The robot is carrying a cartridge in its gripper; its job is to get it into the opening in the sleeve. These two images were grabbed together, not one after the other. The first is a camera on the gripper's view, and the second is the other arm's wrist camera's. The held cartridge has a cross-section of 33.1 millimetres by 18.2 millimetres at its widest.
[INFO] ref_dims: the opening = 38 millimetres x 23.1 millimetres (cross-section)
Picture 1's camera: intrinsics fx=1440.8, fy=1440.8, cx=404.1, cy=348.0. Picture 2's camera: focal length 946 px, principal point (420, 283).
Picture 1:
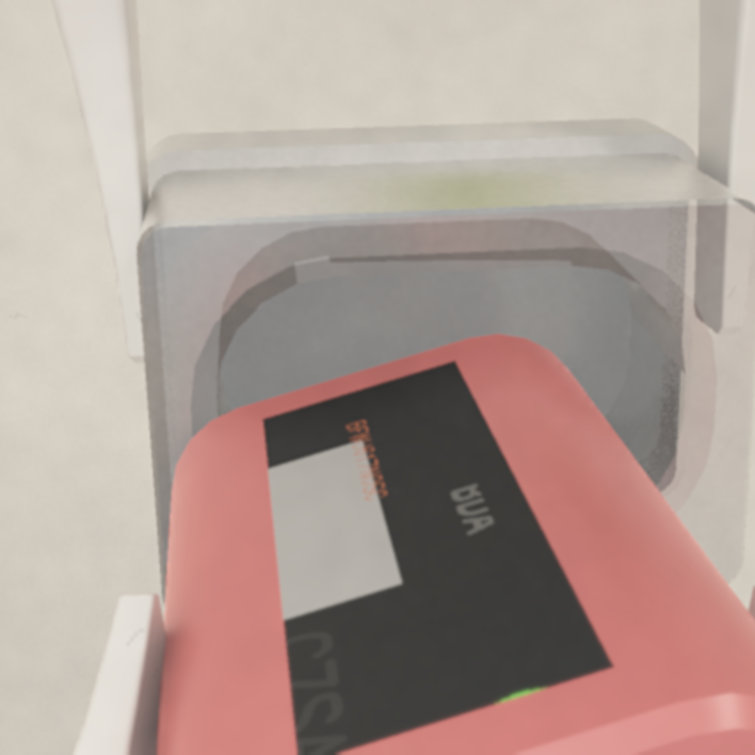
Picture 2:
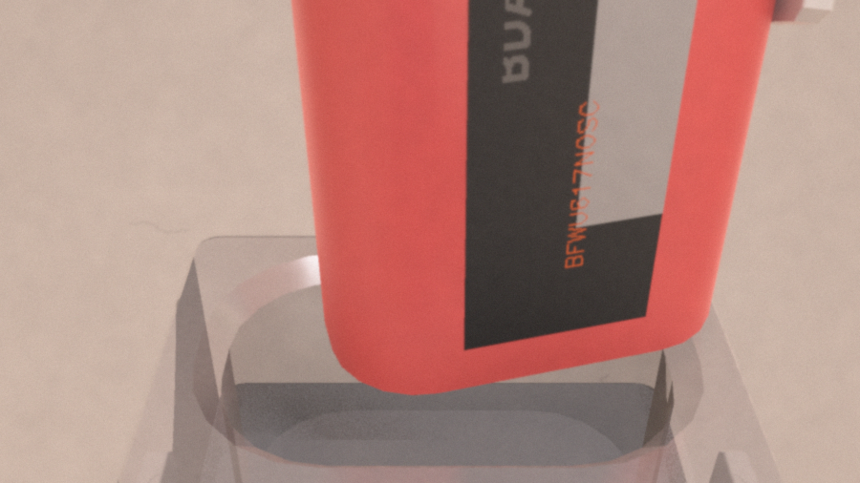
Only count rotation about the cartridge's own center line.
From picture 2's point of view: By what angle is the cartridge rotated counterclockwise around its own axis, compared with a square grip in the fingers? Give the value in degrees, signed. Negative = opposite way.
+14
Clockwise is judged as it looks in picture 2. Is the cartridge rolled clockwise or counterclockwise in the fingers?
counterclockwise
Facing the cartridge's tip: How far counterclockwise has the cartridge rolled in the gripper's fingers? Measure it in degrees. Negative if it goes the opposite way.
-14
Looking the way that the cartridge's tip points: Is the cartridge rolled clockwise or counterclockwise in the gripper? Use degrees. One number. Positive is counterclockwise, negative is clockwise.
+14
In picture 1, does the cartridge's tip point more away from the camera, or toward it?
away
